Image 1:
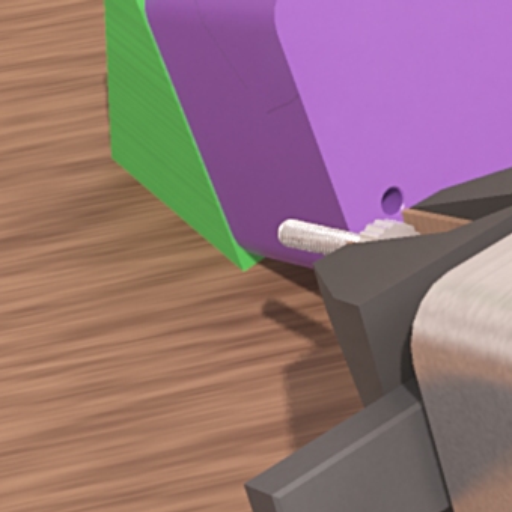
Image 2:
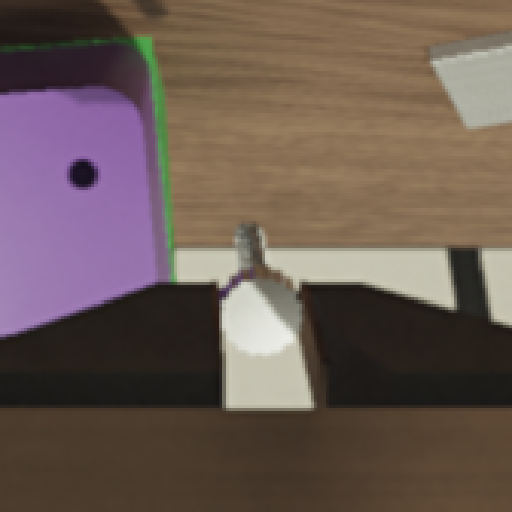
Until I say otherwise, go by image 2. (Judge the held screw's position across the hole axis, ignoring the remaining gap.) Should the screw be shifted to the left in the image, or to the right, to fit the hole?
It should be shifted to the left.
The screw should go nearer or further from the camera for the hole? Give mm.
Nearer, 4.9 mm.
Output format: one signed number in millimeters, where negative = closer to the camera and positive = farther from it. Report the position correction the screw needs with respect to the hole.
-4.9
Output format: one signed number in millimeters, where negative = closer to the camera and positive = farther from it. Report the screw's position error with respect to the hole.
4.9
